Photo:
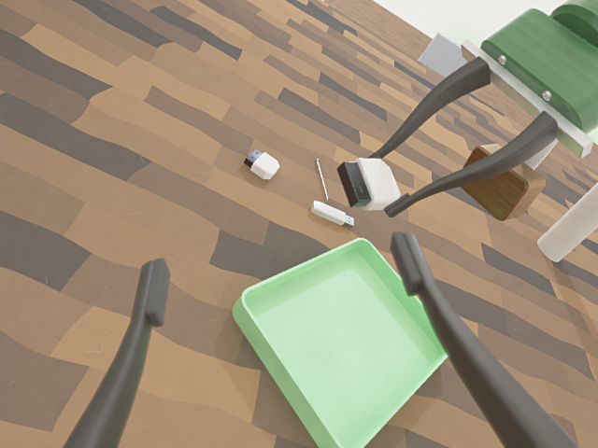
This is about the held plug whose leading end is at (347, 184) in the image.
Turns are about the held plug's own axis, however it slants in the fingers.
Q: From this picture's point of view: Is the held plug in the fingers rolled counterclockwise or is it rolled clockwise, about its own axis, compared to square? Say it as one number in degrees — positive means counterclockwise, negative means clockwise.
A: -16.1

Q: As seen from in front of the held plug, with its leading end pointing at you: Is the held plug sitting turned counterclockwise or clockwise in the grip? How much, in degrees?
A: clockwise, 16.1 degrees

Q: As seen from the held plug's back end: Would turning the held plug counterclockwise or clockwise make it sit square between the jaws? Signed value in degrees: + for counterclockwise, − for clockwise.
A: -16.1
